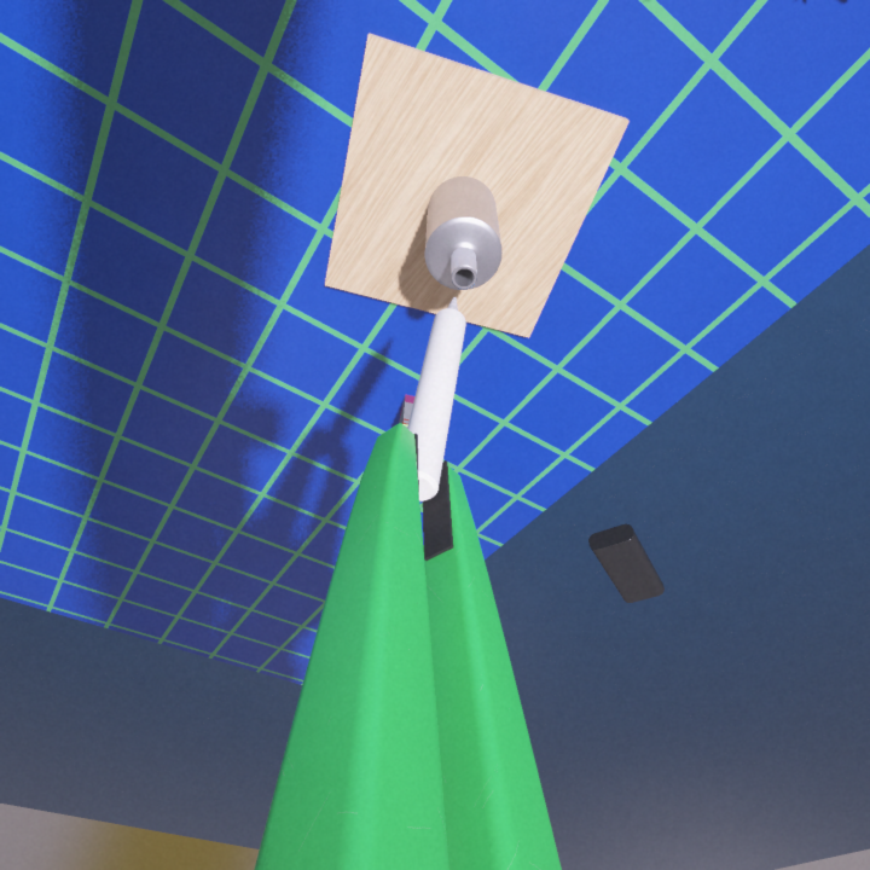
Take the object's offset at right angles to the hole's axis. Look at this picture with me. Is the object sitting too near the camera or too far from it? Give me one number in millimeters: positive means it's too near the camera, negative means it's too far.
+5.3 mm

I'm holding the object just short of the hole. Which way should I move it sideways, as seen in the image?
Right.

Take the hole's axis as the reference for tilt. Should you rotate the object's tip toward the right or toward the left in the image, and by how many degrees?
Toward the left, 6°
